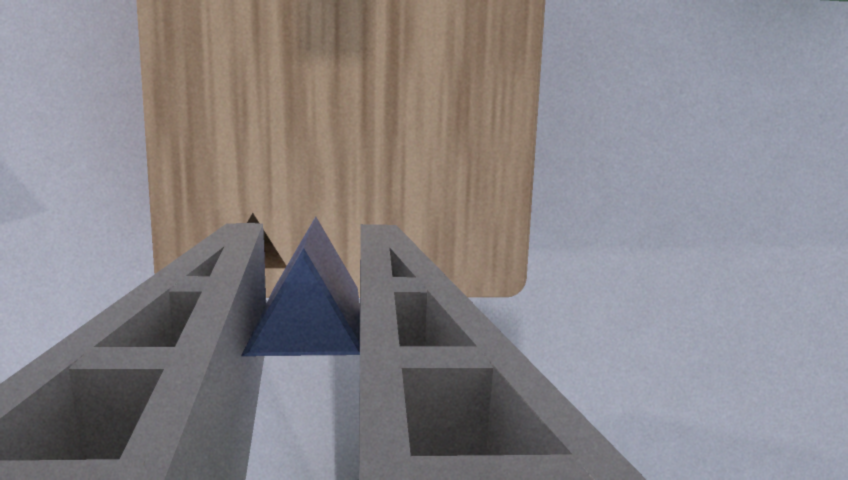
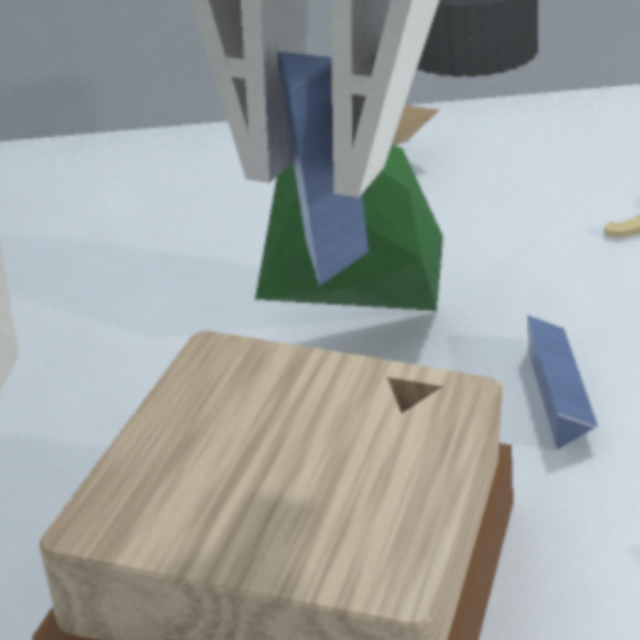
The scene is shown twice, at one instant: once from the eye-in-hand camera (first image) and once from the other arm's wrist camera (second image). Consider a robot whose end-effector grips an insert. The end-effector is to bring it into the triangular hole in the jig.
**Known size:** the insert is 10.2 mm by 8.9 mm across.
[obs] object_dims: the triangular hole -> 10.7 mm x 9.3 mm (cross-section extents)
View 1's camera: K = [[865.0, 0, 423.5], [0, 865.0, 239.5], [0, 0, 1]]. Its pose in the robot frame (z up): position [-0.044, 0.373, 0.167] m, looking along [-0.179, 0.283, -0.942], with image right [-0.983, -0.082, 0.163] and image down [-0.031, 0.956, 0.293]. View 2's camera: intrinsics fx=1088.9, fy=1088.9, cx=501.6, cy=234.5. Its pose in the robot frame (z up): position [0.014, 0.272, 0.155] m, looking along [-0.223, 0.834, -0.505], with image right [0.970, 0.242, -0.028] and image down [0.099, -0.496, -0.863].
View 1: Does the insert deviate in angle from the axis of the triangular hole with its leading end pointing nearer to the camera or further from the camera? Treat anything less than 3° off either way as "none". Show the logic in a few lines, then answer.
If it were straight, the insert would be seen about 19° from end-on
It's seen about 7° from end-on
Its tail end leans 19 - 7 = 12° nearer to the camera, so its leading end points further from the camera
Answer: further

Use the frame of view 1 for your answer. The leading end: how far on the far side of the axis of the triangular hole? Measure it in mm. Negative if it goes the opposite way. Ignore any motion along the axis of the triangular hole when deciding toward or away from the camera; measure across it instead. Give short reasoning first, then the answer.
View 1: leading end at (315, 263), triangular hole at (253, 249)
View 2: leading end at (331, 261), triangular hole at (410, 392)
Let g be the gap along the axis, d the offset away from view 1's camera, and s the offset to the right in view 1
s ≈ 8.7 mm
In view 1 it looks -0.9 mm out along the axis: 0.32 g + 0.94 d - 0.09 s = -0.9
In view 2 it looks 20.4 mm out along the axis: 0.77 g + 0.56 d + 0.31 s = 20.4
Solving: g = 30.7 mm, d = -10.6 mm
Answer: -10.6
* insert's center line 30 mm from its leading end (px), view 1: (306, 306)
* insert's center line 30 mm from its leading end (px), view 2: (309, 106)
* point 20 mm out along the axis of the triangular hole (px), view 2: (411, 299)
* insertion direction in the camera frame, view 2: [-0.05, 0.85, 0.52]
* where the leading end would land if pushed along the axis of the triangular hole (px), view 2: (336, 410)
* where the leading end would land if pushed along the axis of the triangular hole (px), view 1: (323, 201)

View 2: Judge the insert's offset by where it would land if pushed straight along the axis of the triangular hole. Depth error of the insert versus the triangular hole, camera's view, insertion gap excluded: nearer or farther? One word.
nearer
